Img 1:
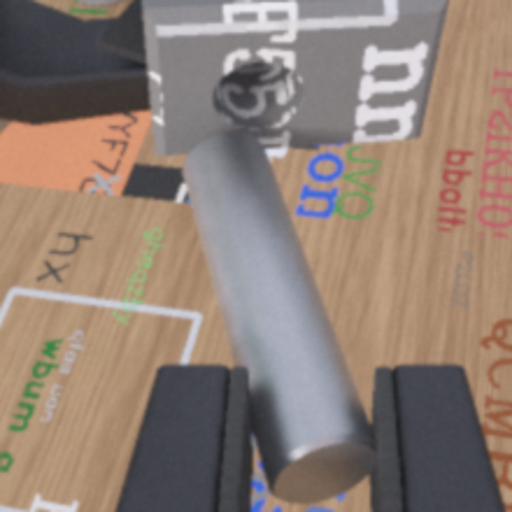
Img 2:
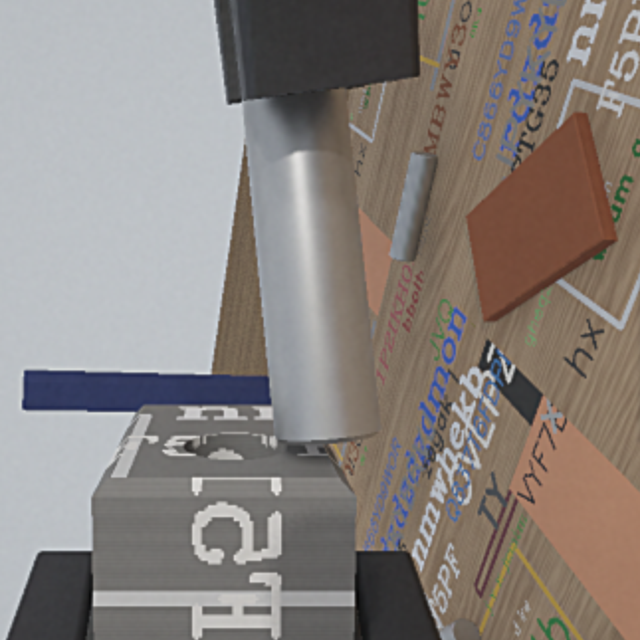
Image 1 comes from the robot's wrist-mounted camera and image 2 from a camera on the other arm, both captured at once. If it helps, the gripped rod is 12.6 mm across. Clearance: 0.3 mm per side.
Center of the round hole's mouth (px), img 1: [259, 96]
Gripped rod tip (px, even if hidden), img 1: [224, 162]
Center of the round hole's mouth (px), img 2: [235, 445]
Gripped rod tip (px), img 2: [328, 437]
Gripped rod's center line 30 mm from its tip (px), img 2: [302, 187]
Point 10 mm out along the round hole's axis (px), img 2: [235, 366]
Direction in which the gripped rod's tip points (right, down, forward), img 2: [0.10, 0.99, -0.04]
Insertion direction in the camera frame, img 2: [0.00, 1.00, 0.10]
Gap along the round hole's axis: 2 mm
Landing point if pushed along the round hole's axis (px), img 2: [327, 456]
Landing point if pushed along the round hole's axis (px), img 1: [223, 151]
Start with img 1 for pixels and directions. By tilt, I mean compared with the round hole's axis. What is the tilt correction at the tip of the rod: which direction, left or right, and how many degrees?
Right, 8°
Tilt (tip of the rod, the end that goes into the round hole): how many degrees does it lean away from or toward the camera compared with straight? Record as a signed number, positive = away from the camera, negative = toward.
5°
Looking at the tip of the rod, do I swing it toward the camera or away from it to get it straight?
Toward
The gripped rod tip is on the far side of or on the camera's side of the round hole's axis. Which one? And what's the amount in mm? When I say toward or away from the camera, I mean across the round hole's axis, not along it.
Far side, 10 mm
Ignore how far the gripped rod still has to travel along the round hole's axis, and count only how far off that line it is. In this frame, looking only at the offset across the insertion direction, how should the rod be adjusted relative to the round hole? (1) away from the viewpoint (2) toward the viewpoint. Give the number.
2
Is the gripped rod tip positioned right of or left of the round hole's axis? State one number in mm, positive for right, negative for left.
-6
